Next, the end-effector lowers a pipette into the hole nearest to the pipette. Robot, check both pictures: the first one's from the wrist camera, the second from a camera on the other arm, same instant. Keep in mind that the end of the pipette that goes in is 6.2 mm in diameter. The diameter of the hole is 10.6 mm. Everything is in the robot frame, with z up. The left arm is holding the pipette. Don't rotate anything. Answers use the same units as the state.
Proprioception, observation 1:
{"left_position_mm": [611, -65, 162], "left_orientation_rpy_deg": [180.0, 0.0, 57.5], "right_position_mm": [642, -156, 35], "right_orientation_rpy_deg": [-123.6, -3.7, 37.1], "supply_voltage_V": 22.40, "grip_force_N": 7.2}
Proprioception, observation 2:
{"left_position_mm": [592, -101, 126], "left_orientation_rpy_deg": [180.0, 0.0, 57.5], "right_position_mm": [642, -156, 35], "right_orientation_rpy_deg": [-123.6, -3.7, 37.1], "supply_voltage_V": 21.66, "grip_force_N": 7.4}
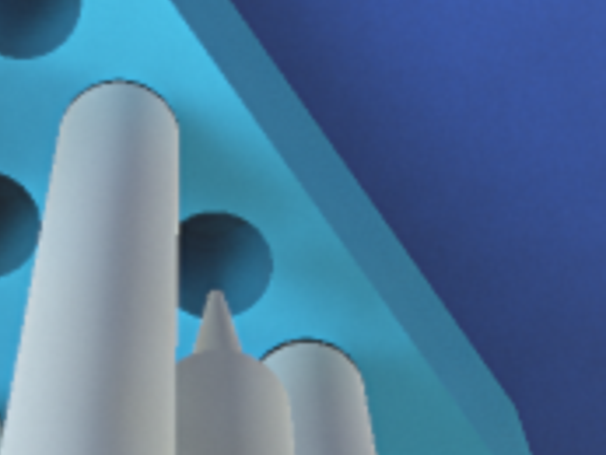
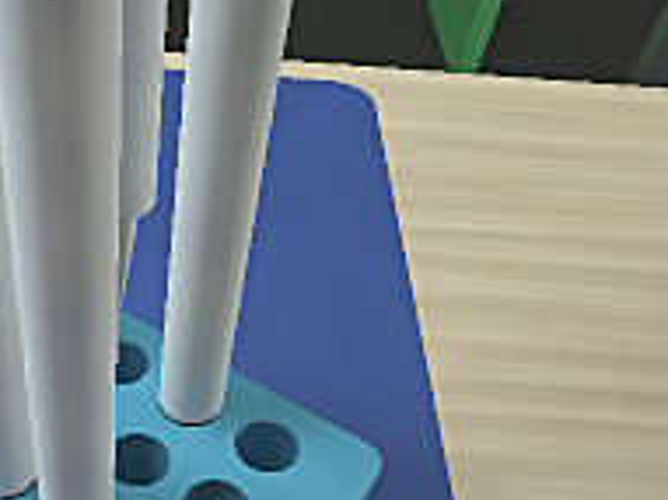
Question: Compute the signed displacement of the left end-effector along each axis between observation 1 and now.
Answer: [-19, -36, -36]

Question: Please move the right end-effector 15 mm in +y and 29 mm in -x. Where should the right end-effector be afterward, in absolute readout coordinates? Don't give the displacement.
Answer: [613, -141, 35]

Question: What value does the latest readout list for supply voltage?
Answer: 21.66 V
